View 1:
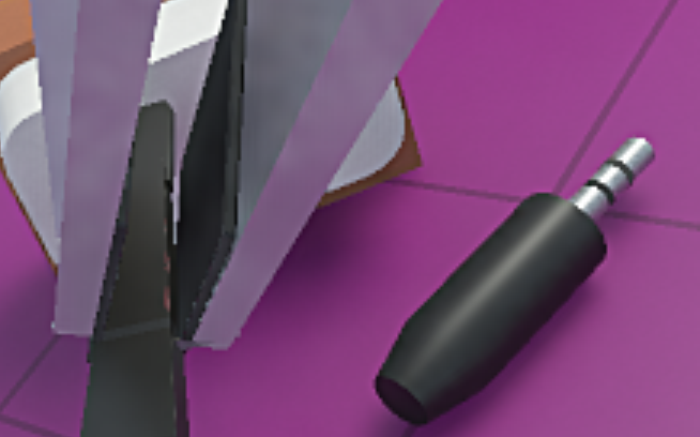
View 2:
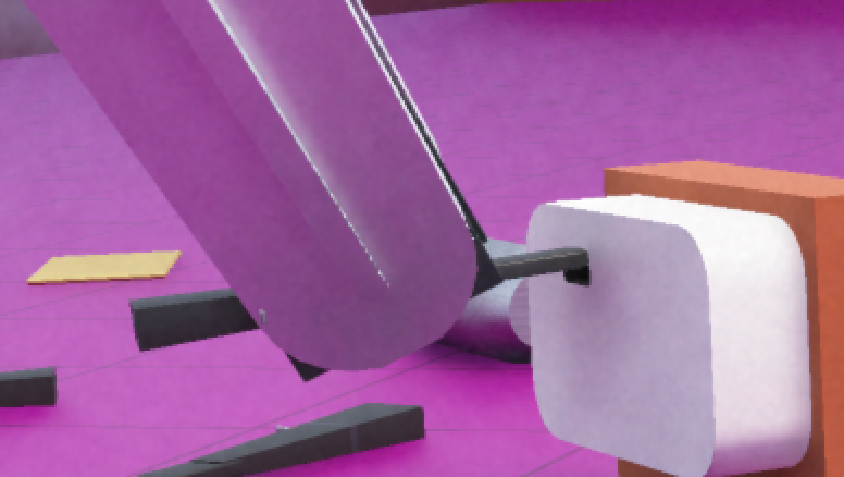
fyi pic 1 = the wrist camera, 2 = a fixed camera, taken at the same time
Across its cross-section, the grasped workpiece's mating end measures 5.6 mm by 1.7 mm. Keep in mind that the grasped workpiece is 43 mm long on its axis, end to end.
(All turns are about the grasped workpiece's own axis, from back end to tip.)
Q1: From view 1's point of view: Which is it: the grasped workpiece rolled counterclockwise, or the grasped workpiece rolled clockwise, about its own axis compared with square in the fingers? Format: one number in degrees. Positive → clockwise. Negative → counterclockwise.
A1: -27
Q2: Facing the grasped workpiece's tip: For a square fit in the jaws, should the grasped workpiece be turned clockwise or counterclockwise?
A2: Counterclockwise
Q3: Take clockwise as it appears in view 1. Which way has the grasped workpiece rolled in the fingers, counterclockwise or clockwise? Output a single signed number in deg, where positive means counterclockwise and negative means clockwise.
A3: 27
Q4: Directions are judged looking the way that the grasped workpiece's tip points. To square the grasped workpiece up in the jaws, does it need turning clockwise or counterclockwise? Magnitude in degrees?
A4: 27° clockwise
